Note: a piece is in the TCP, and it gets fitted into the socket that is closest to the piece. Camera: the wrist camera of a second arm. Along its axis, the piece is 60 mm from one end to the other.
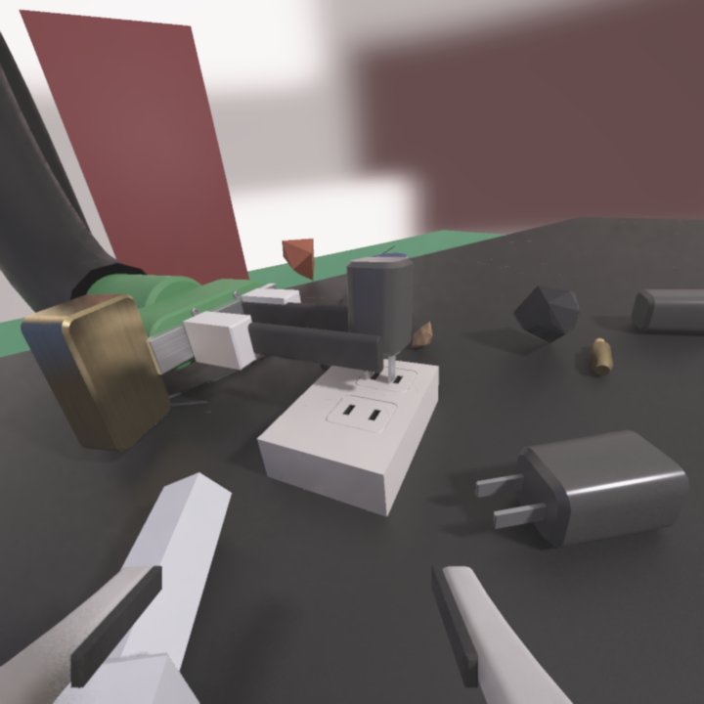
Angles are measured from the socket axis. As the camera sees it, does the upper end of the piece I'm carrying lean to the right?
Yes

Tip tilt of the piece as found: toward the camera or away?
As found, the tip is tilted 6° toward the camera.

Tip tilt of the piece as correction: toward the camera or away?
As correction, the tip should be tilted 6° away from the camera.

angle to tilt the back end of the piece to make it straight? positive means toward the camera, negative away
+6°

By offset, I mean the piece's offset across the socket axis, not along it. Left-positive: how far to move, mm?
-3 mm

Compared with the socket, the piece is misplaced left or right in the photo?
Left
